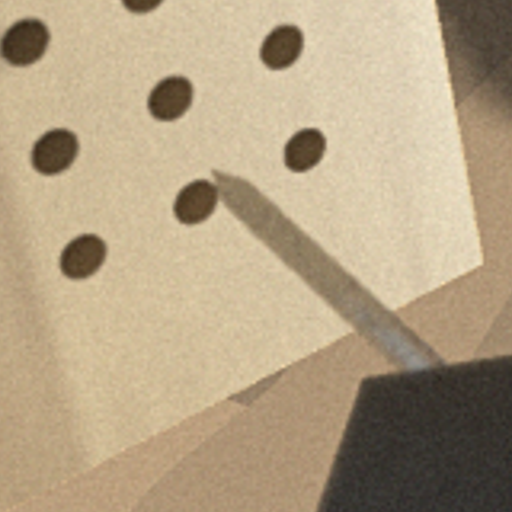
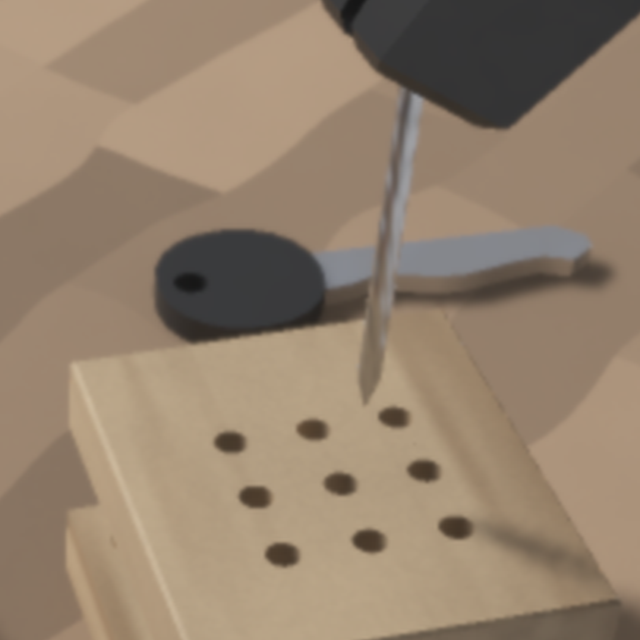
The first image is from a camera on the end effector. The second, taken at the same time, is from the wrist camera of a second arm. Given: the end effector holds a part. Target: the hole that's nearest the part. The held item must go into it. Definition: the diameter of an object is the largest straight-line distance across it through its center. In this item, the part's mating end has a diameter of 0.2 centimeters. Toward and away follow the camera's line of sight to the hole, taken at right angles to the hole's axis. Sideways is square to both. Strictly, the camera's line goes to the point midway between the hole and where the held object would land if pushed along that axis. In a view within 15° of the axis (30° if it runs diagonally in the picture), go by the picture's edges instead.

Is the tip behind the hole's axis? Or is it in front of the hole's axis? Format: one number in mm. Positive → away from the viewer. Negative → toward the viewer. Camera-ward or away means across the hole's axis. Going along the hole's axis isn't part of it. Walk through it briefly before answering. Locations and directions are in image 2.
Image 2: tip at (365, 405), hole at (341, 484)
Image 1: tip at (213, 171), hole at (170, 98)
Let g be the gap along the axis, d the offset away from image 2's camera, and s the offset to the right in image 2
s ≈ 1.0 mm
In image 2 it looks 6.9 mm out along the axis: 0.77 g + 0.64 d = 6.9
In image 1 it looks 1.5 mm across the axis (down is positive): 0.79 d + 0.62 s = 1.5
Solving: g = 8.0 mm, d = 1.1 mm
Answer: 1.1
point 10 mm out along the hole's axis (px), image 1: (247, 168)
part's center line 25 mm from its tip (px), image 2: (403, 146)
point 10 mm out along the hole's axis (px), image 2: (354, 392)
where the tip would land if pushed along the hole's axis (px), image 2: (354, 477)
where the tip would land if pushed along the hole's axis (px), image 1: (152, 115)

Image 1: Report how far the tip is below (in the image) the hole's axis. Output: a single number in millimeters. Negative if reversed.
1.5
